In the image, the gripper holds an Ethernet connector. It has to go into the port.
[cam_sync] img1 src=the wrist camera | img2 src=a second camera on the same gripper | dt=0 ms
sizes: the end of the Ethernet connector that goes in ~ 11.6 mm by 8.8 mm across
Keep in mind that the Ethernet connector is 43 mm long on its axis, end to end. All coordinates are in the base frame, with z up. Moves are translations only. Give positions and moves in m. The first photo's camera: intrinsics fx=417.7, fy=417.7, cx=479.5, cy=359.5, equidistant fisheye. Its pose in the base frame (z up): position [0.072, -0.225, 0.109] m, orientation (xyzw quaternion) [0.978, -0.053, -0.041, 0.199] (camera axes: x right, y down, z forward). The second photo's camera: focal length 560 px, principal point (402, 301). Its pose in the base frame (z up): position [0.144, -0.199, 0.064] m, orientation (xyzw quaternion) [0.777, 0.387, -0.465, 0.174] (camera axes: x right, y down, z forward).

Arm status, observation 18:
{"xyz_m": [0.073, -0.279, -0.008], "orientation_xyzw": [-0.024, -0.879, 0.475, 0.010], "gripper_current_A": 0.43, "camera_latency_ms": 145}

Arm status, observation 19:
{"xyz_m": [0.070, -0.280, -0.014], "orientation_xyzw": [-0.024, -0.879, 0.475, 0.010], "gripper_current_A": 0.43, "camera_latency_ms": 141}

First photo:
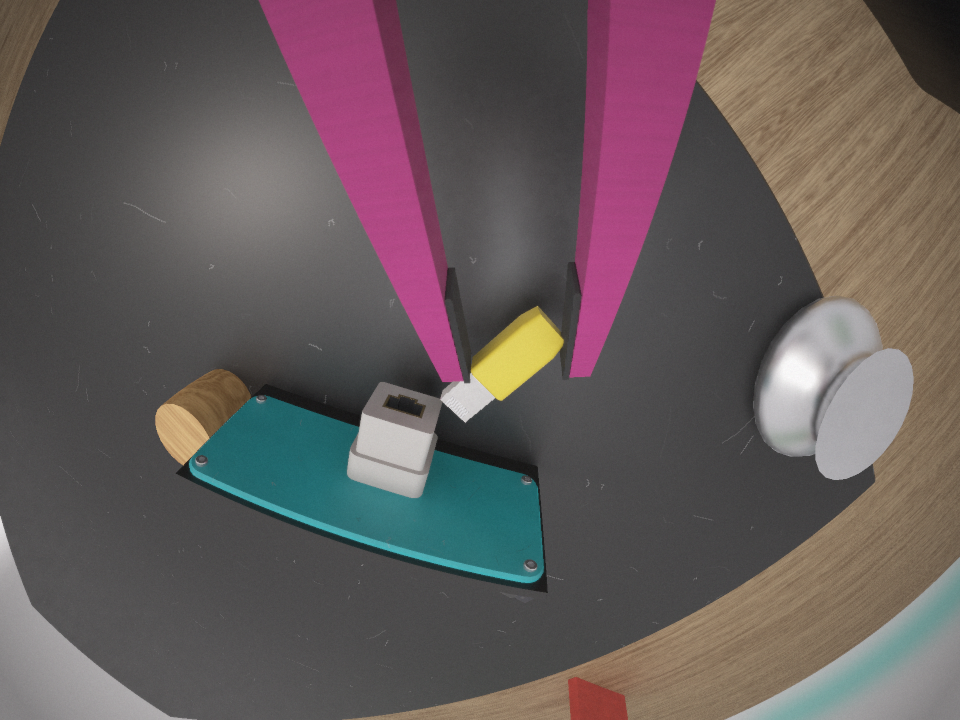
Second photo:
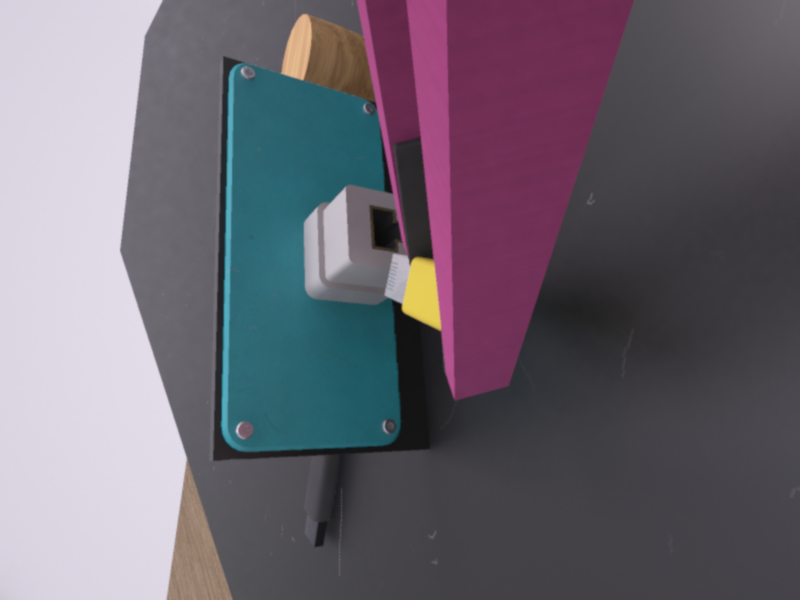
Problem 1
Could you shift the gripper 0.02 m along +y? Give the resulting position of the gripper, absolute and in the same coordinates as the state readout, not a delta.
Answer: [0.070, -0.260, -0.014]
